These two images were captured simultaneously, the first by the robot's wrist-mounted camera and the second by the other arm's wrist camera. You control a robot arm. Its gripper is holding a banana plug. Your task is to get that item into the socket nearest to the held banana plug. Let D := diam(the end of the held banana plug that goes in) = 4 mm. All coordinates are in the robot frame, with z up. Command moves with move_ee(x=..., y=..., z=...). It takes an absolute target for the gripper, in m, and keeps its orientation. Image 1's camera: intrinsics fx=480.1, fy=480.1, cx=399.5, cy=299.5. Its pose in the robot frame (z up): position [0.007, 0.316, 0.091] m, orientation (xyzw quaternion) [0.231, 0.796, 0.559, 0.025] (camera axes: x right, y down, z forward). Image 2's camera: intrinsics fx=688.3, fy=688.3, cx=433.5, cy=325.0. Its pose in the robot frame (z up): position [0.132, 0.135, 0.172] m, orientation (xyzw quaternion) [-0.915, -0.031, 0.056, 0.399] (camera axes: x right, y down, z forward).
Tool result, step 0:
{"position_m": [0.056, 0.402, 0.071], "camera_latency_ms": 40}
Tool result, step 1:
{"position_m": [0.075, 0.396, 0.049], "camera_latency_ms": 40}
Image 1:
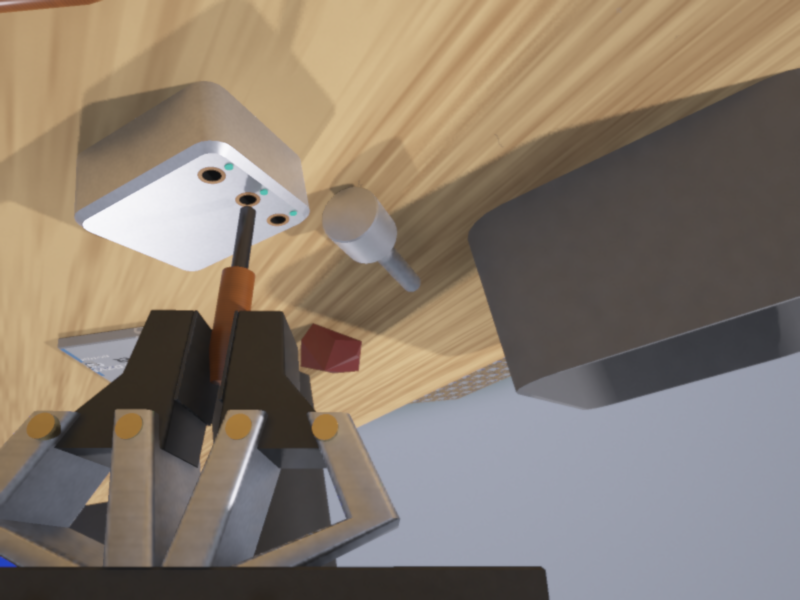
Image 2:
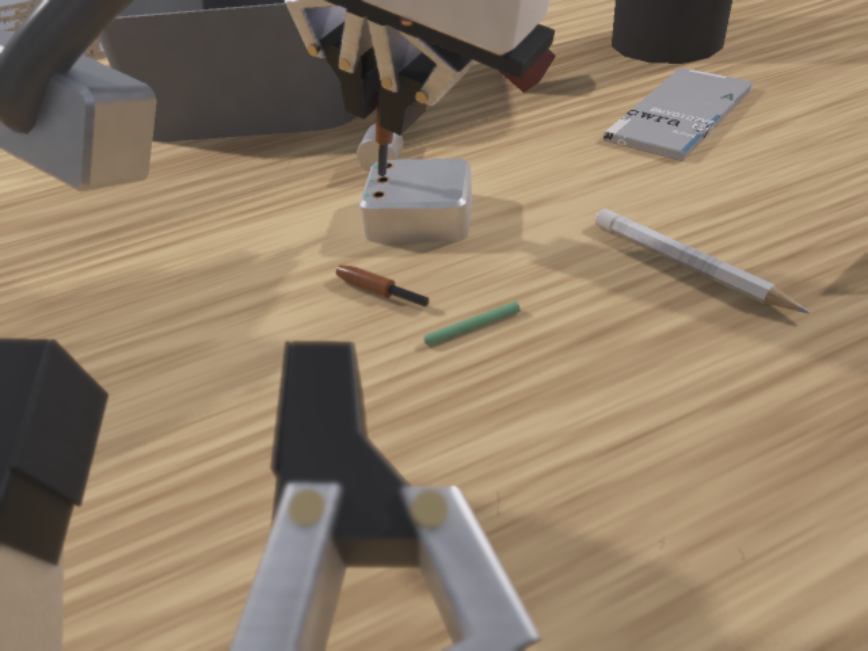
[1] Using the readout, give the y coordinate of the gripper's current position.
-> 0.396
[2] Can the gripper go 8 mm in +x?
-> move_ee(x=0.083, y=0.396, z=0.049)
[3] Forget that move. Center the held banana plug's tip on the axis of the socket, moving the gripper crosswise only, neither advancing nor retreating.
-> move_ee(x=0.075, y=0.396, z=0.049)
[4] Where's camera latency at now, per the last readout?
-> 40 ms
